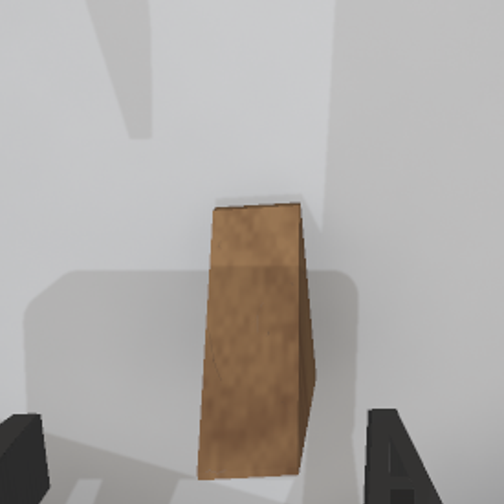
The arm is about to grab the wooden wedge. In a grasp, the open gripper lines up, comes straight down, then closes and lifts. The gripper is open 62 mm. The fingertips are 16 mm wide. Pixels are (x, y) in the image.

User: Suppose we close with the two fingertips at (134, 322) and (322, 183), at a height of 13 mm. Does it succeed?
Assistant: No
